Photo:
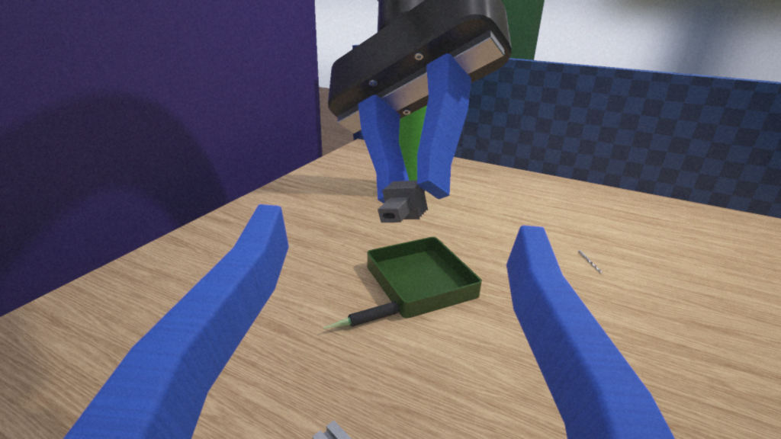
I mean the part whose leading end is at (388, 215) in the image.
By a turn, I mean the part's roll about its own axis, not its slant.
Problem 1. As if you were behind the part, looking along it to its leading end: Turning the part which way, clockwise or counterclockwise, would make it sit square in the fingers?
clockwise
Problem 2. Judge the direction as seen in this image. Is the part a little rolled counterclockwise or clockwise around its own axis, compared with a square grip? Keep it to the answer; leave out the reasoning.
clockwise
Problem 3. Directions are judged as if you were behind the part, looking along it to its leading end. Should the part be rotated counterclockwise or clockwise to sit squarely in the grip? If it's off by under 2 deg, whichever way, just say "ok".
clockwise
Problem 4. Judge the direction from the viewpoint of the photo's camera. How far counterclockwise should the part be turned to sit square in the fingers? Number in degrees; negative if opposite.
16
